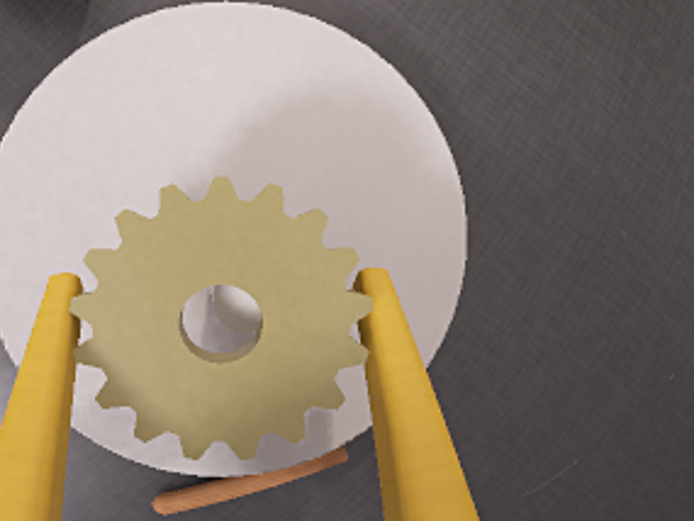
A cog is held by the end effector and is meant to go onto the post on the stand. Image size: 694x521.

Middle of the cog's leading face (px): (221, 317)
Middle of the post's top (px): (248, 299)
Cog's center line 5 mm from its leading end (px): (221, 321)
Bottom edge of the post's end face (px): (248, 333)
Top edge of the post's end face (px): (248, 265)
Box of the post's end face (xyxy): [212, 265, 283, 333]
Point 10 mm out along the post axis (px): (253, 306)

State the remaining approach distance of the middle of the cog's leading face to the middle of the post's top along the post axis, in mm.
Unclear from nearly end-on: roughly 0 to 7 mm. A side view would settle it.
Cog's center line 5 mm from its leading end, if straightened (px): (222, 321)
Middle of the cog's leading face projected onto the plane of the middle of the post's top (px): (220, 314)

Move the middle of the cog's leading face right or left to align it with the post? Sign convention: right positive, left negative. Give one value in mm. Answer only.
5.2

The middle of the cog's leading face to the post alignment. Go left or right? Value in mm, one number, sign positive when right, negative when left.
5.2

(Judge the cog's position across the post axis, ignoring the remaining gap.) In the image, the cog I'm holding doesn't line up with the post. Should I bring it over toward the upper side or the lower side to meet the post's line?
upper

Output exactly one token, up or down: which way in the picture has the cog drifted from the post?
down
